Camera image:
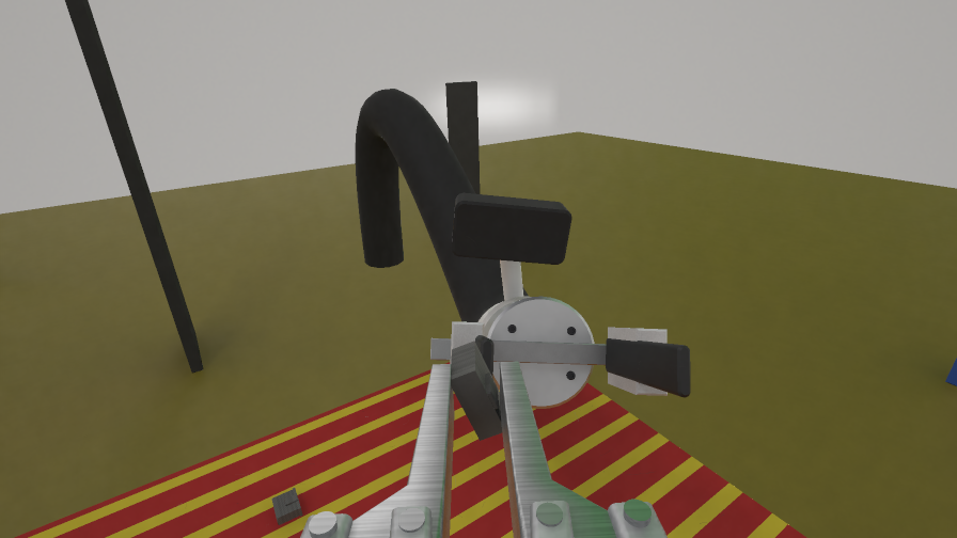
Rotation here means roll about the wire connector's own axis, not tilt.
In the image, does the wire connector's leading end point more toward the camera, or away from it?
Away
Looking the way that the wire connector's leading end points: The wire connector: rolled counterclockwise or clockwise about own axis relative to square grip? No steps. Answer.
Counterclockwise
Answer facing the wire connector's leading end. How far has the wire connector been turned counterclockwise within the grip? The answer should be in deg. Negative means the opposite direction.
-21
